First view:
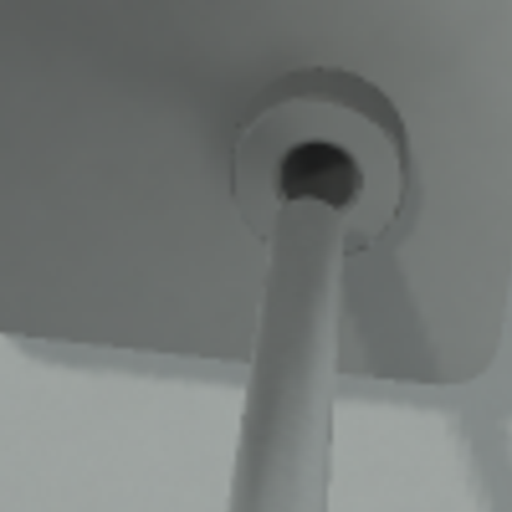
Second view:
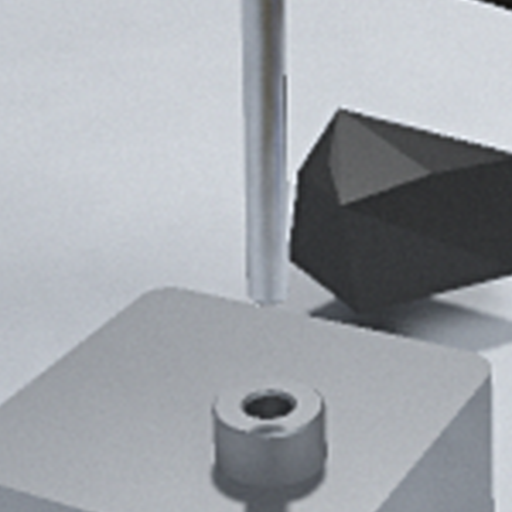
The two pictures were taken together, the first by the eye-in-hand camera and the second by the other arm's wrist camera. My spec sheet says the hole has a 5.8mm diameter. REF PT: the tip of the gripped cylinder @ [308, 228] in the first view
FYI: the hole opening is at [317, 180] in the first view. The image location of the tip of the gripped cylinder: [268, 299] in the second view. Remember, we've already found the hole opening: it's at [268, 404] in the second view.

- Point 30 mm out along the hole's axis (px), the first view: [296, 361]
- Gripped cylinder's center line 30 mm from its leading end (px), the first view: [287, 419]
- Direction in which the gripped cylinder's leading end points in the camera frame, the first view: [-0.01, -0.28, 0.96]
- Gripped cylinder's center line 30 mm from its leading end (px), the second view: [263, 54]
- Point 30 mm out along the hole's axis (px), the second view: [257, 168]
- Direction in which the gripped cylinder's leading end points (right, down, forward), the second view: [0.02, 0.98, 0.21]
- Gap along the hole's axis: 12.9 mm
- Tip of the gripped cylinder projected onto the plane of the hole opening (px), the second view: [273, 397]
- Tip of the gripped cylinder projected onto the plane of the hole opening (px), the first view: [316, 161]
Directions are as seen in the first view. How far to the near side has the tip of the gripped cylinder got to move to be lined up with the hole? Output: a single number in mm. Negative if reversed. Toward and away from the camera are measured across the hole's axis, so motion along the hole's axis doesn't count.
-1.6
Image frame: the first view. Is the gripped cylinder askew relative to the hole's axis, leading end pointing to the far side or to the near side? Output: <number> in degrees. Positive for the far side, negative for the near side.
3
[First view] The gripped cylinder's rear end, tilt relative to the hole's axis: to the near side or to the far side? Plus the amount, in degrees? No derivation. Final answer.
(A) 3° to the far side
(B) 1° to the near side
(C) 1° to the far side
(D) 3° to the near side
D
